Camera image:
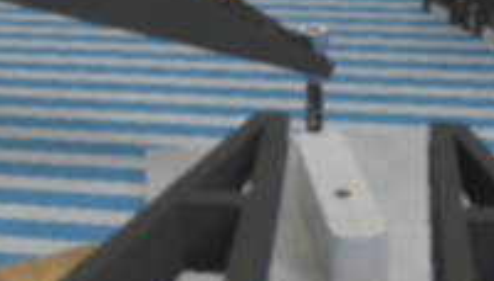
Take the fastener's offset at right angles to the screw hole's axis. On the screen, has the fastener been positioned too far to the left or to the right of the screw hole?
It has been positioned too far to the left.
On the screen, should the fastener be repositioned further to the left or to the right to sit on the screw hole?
It should be repositioned further to the right.
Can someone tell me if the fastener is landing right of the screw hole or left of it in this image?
It's landing left of it.
